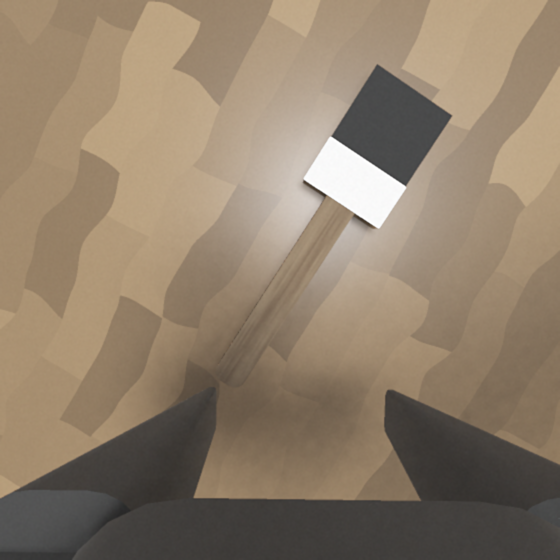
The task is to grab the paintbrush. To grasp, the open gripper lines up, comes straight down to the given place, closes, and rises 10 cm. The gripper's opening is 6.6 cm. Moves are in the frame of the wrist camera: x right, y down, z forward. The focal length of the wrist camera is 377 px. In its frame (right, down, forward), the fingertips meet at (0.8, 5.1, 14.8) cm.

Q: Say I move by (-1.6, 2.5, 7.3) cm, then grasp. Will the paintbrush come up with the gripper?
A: No

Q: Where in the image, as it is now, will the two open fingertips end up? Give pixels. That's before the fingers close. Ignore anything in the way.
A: (209, 407) and (322, 409)

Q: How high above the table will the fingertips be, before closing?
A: 0.8 cm

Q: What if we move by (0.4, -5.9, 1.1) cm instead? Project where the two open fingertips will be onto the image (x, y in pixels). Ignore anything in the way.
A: (229, 259) and (385, 262)

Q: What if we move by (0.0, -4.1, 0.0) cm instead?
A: (216, 304) and (384, 306)

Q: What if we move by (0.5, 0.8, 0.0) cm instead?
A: (229, 429) and (397, 431)

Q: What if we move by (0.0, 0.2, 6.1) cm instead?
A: (235, 373) and (354, 375)

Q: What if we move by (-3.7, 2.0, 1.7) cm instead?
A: (138, 440) and (289, 442)

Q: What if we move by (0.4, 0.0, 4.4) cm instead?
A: (239, 378) and (368, 380)
